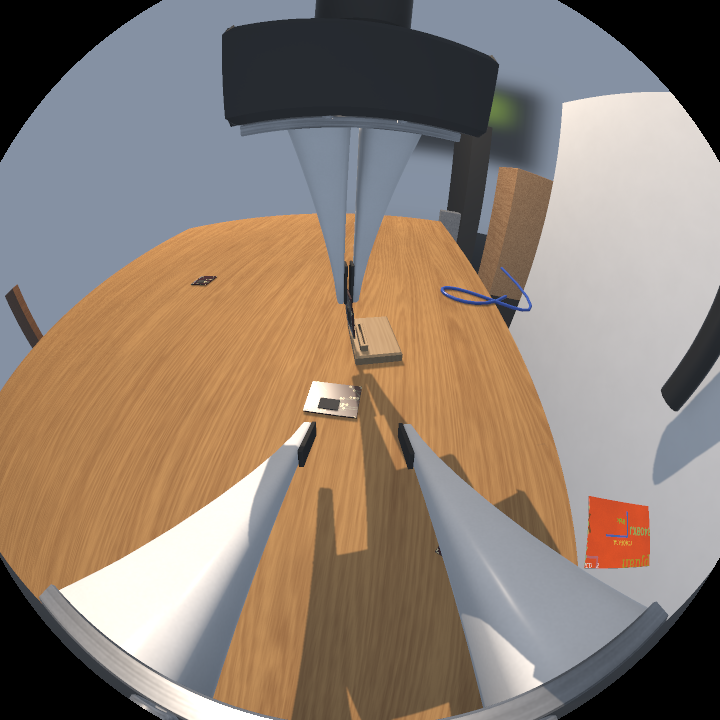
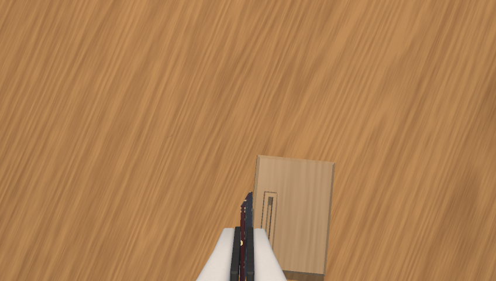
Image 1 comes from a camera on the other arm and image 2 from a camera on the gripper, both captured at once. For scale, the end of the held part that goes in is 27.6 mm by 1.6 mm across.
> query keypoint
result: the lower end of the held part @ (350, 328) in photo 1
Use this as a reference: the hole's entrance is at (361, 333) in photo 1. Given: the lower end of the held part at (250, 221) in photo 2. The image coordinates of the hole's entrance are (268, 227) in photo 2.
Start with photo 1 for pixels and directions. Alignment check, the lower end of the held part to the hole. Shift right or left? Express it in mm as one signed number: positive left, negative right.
-9
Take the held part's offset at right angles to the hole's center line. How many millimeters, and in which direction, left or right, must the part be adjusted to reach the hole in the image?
9 mm, right
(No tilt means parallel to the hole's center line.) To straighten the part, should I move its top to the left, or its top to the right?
Top to the right
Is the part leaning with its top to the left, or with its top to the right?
Top to the left
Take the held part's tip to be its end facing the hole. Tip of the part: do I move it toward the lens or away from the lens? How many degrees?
Toward the lens, 3°
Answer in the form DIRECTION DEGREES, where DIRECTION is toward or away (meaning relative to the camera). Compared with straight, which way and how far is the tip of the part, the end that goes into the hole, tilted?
away 3
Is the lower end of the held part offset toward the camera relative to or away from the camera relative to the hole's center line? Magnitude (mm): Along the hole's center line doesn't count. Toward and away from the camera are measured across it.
Away, 1 mm
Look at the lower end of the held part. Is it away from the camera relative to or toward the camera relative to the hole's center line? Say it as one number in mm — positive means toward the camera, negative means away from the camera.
-1
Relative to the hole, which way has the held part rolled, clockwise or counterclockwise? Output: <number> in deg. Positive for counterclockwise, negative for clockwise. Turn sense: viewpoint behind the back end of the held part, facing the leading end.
5
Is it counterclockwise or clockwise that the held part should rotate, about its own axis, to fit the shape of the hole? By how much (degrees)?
Clockwise, 5°
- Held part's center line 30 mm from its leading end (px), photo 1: (347, 298)
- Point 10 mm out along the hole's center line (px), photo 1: (361, 323)
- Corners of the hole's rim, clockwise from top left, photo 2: (268, 197), (273, 197), (267, 257), (263, 257)
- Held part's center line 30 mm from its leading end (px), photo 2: (244, 239)
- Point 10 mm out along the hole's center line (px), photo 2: (269, 232)
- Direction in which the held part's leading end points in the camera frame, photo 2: [0.09, 0.01, 1.00]
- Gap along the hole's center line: 4 mm
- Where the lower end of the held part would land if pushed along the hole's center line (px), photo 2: (250, 220)
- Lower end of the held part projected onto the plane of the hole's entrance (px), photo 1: (351, 332)
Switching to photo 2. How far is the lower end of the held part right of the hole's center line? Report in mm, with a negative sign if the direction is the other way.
-8
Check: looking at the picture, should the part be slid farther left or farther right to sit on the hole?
Farther right
